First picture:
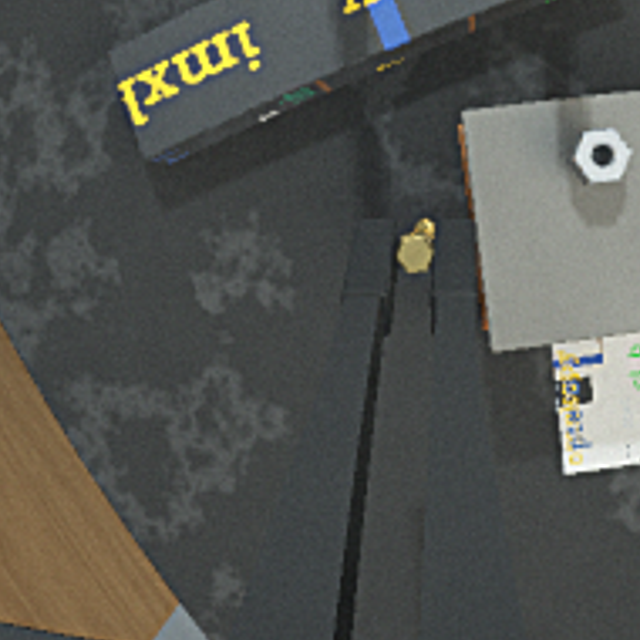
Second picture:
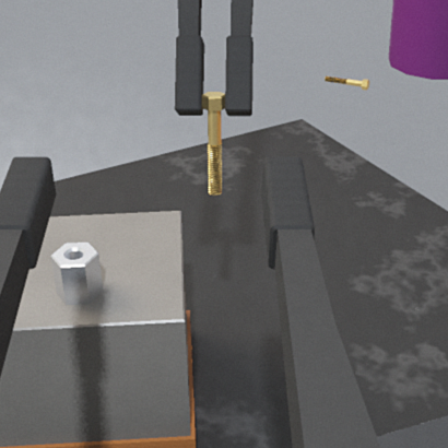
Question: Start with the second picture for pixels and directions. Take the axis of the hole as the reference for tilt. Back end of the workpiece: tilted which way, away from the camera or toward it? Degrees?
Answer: Away from the camera, 7°
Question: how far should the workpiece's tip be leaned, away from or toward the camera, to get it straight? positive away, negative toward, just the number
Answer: +7°
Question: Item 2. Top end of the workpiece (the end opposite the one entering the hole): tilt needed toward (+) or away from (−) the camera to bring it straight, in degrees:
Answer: 7°
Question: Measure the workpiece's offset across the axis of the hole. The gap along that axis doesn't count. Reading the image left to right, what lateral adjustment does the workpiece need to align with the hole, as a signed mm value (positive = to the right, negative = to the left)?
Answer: -42 mm
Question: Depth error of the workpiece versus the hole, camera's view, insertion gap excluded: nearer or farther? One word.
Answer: farther
